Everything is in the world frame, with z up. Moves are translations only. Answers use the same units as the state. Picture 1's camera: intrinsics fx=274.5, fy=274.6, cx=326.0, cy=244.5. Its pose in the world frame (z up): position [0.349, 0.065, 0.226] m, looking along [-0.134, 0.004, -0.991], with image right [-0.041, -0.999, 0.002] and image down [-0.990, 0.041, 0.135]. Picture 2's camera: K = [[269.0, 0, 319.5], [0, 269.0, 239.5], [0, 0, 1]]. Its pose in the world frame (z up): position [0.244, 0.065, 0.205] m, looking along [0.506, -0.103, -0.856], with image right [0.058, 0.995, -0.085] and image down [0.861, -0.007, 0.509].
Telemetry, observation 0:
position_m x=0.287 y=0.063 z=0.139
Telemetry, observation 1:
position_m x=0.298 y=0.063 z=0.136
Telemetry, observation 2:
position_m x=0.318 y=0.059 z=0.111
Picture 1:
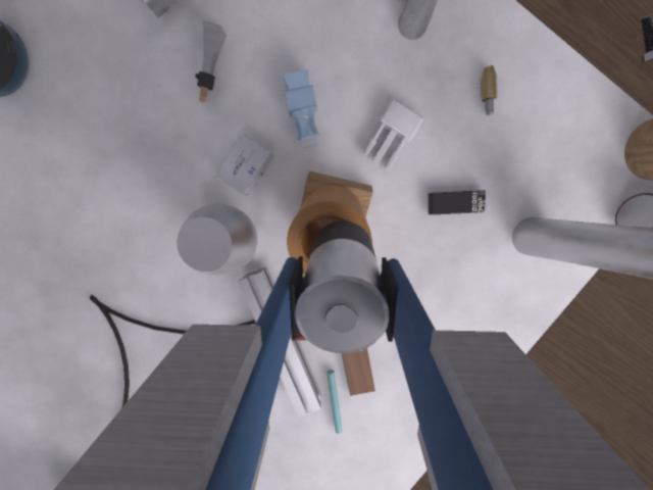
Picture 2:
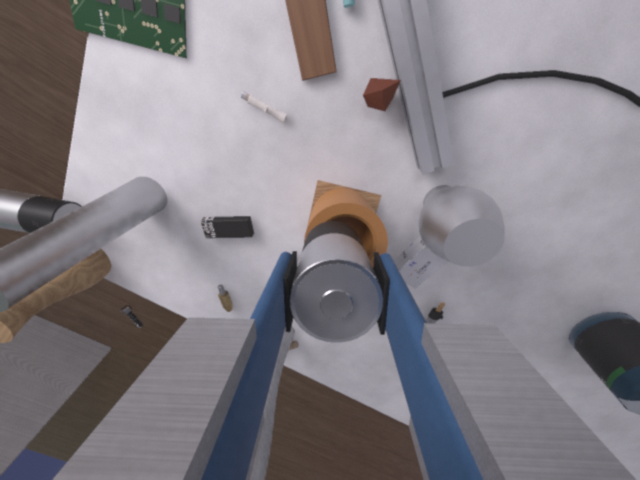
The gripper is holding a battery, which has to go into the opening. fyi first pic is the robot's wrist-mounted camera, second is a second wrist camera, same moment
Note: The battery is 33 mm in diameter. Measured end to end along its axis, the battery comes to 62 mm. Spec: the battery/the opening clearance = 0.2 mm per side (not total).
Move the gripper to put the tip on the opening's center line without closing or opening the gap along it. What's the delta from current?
x=0.000 y=0.008 z=0.000

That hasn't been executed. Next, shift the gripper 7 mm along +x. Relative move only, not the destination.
x=0.007 y=0.000 z=0.000
